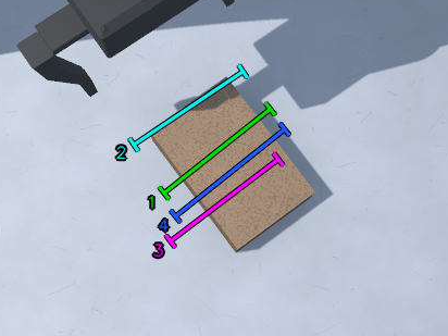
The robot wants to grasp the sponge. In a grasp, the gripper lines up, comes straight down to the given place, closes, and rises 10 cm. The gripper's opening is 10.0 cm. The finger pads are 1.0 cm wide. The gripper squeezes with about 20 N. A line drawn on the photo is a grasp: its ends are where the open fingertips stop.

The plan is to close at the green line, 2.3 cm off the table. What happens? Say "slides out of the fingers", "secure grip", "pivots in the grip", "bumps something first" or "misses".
secure grip
